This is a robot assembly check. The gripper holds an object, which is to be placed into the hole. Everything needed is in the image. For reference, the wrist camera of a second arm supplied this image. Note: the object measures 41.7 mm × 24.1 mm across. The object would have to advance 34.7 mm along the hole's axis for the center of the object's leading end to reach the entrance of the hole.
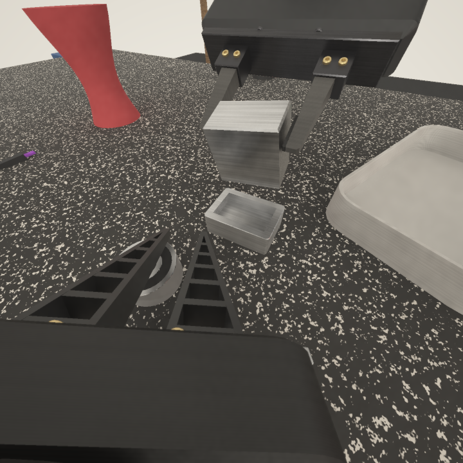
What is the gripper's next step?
Swing the object's rear end 10° right and 11° to the far side, pivoting on its lower end. Roll it 5° clockwise, as seen from its rear end. Move the object 5.9 mm left and 4.0 mm to the near side. Then slide it straight in.
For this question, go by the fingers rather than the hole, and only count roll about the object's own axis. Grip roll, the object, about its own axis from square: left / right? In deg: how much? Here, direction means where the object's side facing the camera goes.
Right, 5°
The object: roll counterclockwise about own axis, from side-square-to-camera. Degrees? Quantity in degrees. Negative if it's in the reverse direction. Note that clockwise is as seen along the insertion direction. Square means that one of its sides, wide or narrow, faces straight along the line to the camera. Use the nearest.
-25
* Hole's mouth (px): [244, 210]
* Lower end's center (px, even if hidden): [254, 172]
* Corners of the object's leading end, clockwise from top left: [234, 158], [287, 163], [278, 188], [224, 180]
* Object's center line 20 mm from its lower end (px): [251, 148]
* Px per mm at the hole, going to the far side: 0.8
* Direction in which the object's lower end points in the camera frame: [0.22, 0.46, 0.86]
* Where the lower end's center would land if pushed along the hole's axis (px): [252, 207]
